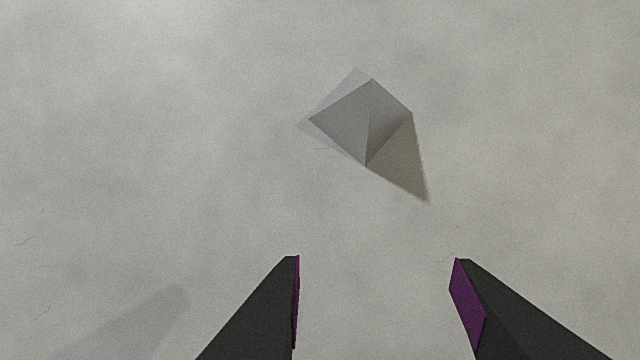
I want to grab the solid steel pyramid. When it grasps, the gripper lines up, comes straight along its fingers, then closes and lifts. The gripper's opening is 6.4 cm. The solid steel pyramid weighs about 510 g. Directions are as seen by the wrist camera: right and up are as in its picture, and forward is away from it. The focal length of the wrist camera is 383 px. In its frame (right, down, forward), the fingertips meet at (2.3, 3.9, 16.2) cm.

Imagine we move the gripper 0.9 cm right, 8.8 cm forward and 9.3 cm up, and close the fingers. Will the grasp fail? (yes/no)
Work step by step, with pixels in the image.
Open fingertips: (320, 96) and (418, 98)
Their height above the table: 3.2 cm
Way in: clear.
The fingers overlap it by 2.5 cm from their tips.
They meet a corner or a slope.
That's too steep for friction to hold.
Answer: yes

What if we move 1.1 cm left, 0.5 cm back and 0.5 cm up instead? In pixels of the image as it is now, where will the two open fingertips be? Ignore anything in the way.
(271, 261) and (427, 263)

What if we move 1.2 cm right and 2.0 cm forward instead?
(326, 261) and (461, 263)

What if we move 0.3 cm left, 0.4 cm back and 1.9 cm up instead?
(291, 227) and (447, 230)

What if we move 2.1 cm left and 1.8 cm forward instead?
(256, 261) and (392, 263)

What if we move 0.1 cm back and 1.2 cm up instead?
(299, 242) and (451, 244)

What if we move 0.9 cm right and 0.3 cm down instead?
(320, 278) and (472, 281)

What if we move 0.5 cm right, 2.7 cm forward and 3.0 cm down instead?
(311, 320) and (442, 322)

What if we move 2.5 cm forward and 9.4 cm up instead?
(302, 65) and (434, 67)
